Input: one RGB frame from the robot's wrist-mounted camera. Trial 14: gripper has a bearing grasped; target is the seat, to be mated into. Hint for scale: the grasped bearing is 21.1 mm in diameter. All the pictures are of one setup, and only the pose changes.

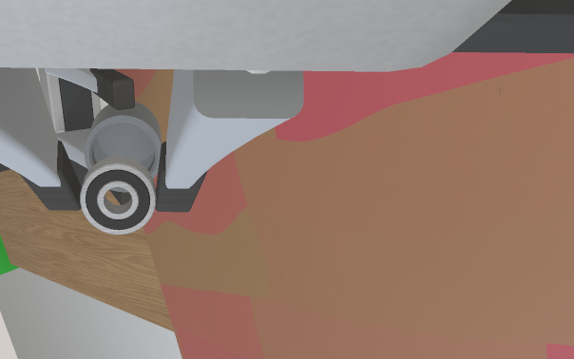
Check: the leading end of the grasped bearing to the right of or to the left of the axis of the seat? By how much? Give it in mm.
0.0 mm

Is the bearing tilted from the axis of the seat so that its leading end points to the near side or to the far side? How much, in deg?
0°

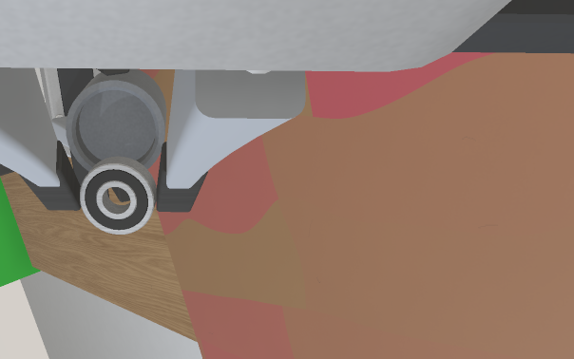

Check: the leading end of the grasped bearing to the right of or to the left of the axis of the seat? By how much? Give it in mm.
6.5 mm right

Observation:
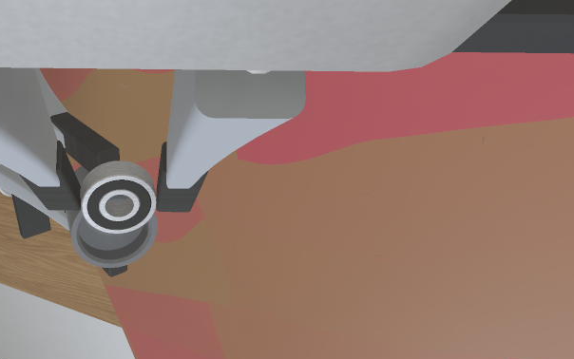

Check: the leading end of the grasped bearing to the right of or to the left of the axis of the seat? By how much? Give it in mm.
4.8 mm right

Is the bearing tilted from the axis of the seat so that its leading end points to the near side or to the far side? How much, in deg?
8° to the near side
